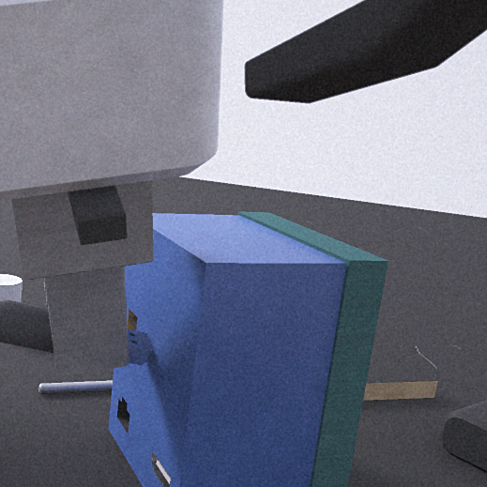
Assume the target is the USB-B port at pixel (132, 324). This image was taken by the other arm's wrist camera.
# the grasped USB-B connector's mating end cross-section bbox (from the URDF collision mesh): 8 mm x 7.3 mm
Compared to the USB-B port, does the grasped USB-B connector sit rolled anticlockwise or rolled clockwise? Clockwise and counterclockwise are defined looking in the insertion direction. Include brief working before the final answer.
Across its tip, its midline runs from [140, 359] to [150, 342]
Matched to the USB-B port, that would run from [141, 361] to [148, 339]
So it's rolled about 21° clockwise
=> clockwise
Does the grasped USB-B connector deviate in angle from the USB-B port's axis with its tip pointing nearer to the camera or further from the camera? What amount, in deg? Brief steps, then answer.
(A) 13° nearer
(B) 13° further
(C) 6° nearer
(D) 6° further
If it were straight, the grasped USB-B connector would be seen about 70° from end-on
It's seen about 64° from end-on
Its rear end leans 70 - 64 = 6° nearer to the camera, so its tip points further from the camera
=> D
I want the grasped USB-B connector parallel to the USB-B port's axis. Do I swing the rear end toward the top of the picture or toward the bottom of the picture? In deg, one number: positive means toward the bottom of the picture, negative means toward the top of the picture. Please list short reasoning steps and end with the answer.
Tip at [145, 350]
30 mm back along its center line: [53, 331]
If it were straight, that would be at [49, 354]
The difference has a component of 22.5 px toward the top of the picture
At about 3.45 px/mm, that's 22.5 / 3.45 = 6.5 mm
Its rear end leans asin(6.5 / 30) = 13° that way, so its tip points toward the bottom of the picture
=> 13
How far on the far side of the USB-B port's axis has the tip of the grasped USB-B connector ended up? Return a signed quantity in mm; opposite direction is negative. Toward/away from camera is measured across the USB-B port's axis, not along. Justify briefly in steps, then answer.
Tip at [145, 350], USB-B port at [132, 324]
Gap along the axis ≈ 1.2 mm
Pushed straight in, it lands at [148, 350]
Its miss has a component of 15.9 px nearer to the camera
Scale that way ≈ 1.08 px/mm
Offset = 15.9 / 1.08 = 14.7 mm
=> -14.7
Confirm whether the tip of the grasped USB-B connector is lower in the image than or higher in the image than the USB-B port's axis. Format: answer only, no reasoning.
lower
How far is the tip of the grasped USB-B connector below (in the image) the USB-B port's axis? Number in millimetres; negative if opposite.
8.4
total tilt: 14°
